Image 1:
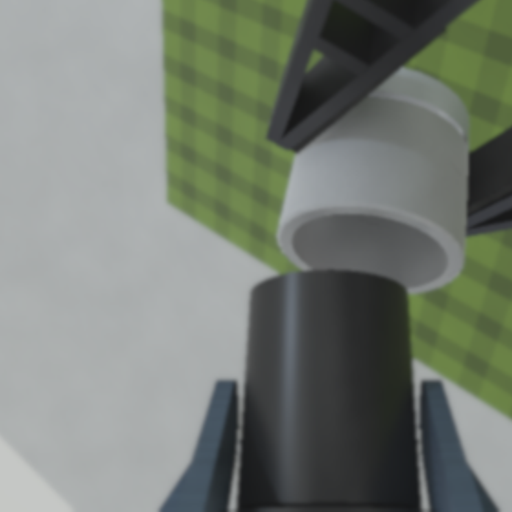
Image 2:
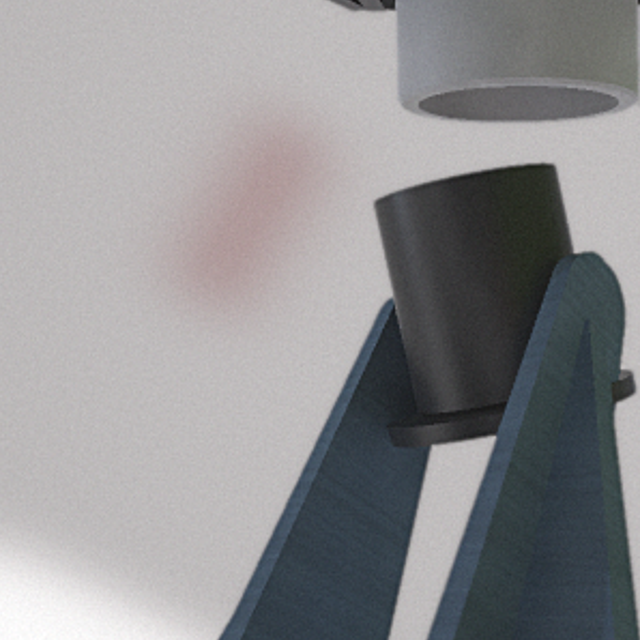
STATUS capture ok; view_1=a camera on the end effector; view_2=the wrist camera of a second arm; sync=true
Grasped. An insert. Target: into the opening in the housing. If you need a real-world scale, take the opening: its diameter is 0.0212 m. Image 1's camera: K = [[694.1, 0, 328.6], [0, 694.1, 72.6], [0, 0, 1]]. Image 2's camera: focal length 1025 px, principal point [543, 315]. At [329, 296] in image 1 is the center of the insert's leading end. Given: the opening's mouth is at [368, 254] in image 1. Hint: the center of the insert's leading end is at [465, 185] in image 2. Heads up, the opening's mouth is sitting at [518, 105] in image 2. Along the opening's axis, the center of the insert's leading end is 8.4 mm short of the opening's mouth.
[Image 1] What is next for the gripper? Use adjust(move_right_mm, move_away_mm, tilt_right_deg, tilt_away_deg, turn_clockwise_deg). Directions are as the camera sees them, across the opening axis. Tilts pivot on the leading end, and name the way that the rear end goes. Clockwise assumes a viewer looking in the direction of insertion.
adjust(4.2, 4.1, -9, -6, 0)
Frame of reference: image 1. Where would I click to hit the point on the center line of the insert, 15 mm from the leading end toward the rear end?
[329, 432]
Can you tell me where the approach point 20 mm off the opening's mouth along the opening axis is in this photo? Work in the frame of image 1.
[347, 411]
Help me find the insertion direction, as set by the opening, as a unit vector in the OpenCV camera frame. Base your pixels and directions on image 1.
[0.16, -0.75, 0.65]
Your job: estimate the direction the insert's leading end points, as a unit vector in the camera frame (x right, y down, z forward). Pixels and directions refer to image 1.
[0.00, -0.82, 0.57]
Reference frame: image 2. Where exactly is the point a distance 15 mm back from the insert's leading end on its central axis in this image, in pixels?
[495, 325]
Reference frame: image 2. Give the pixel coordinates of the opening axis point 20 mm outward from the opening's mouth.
[522, 294]
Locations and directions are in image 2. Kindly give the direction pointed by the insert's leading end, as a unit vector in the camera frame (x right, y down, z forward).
[-0.21, -0.98, -0.02]
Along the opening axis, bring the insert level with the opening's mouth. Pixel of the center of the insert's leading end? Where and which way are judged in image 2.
[463, 104]
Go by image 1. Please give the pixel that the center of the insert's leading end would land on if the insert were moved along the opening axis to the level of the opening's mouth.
[339, 234]
